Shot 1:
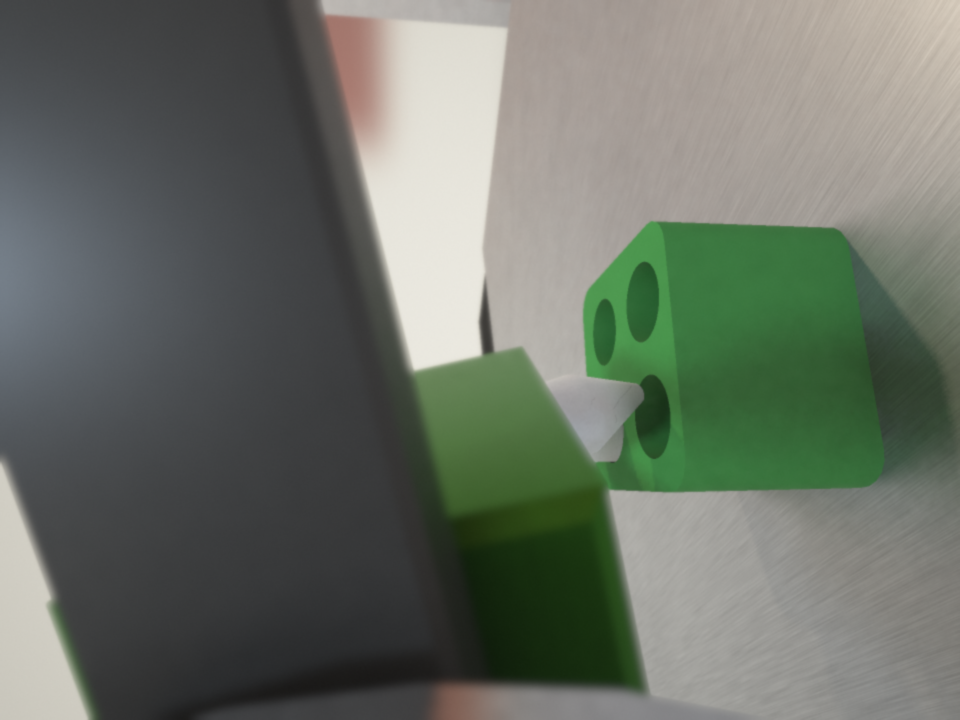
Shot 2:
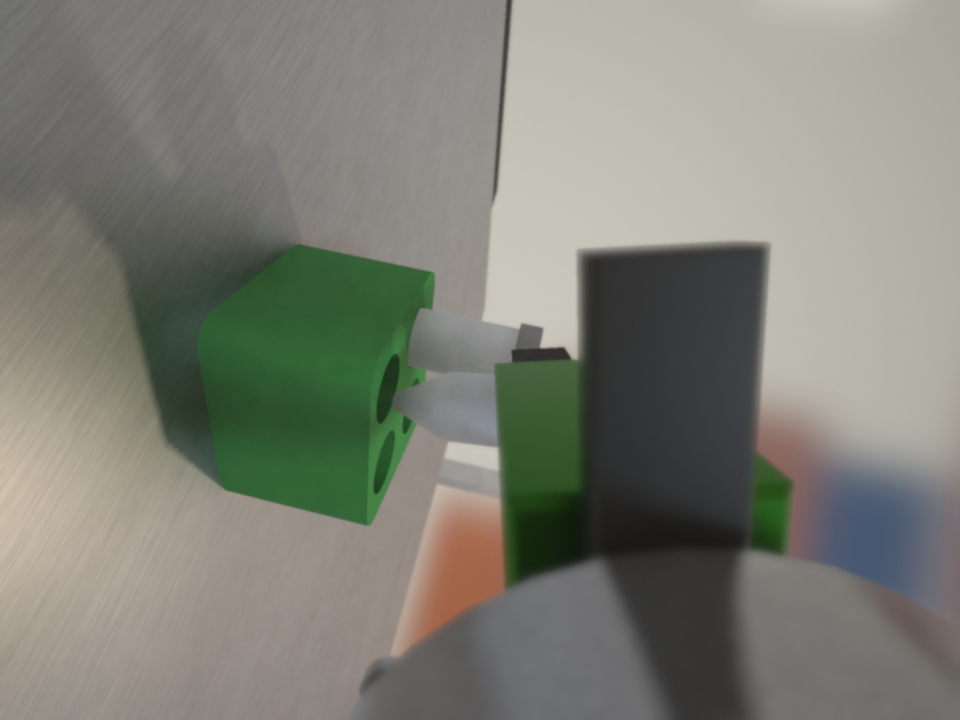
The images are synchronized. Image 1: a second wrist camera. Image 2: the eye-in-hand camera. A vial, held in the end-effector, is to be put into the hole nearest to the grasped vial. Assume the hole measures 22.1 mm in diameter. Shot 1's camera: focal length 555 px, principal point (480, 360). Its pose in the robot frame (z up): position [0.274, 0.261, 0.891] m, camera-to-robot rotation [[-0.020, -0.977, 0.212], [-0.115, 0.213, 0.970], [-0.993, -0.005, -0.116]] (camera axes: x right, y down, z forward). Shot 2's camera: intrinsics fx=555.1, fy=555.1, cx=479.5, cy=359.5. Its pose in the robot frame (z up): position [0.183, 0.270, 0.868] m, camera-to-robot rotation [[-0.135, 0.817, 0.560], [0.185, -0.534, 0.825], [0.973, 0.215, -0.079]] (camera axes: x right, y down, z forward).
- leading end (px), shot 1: (637, 392)
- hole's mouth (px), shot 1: (651, 416)
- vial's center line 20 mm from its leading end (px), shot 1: (576, 414)
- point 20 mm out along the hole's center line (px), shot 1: (577, 416)
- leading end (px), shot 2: (396, 401)
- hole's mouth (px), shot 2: (388, 388)
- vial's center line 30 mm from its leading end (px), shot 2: (482, 409)
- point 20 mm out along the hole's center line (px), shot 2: (451, 403)
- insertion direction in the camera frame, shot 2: [-0.97, -0.22, 0.08]
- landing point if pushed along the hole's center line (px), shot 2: (390, 399)
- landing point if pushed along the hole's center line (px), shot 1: (644, 392)

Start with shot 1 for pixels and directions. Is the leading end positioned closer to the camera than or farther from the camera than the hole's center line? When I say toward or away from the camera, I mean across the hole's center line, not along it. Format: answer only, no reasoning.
farther

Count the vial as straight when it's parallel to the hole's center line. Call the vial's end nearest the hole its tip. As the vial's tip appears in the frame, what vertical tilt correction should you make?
Tip tilted down

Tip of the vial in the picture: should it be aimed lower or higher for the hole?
lower

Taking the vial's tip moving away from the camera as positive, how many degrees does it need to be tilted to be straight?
-15°

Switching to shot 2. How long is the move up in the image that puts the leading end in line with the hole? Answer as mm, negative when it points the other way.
3.2

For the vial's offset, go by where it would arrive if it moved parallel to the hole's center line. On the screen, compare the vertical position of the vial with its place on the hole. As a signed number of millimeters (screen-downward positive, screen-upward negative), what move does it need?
-3.2 mm
